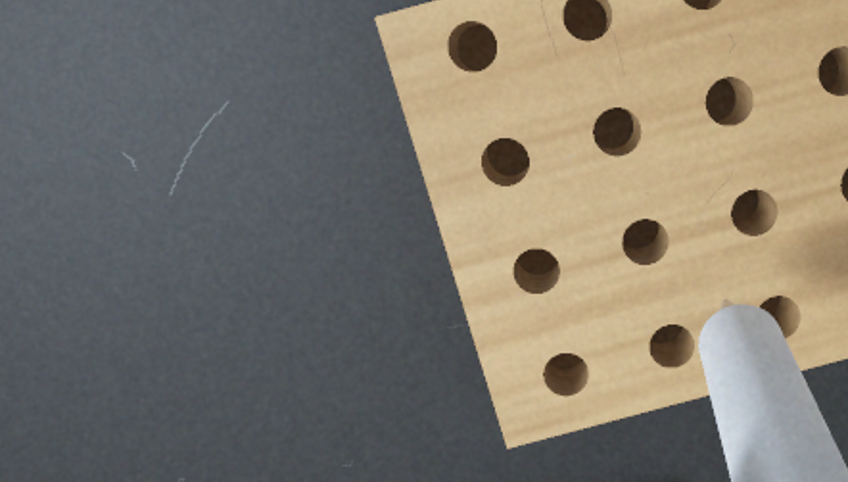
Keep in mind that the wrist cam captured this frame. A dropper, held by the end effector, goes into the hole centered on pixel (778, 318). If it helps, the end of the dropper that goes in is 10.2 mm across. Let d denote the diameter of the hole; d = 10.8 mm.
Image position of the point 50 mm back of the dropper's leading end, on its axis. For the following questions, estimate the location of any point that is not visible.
(765, 414)
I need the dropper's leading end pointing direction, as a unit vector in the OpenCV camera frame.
[0.01, -0.33, 0.94]
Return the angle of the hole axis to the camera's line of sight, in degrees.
20°
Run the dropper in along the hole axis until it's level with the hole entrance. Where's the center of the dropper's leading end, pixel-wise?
(709, 281)
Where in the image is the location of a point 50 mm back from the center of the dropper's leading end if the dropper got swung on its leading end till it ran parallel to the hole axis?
(784, 381)
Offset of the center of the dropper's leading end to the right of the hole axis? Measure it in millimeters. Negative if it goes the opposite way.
-16.4
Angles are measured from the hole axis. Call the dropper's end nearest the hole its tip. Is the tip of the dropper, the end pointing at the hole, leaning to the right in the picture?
Yes
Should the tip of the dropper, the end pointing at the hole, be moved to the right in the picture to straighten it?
No
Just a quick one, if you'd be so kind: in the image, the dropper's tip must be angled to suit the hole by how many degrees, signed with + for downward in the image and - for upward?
+6°
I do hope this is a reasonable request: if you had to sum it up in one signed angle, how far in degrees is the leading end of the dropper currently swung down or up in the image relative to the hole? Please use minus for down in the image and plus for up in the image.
+6°
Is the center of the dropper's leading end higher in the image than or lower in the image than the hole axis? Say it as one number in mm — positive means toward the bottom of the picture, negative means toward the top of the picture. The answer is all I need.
-9.1
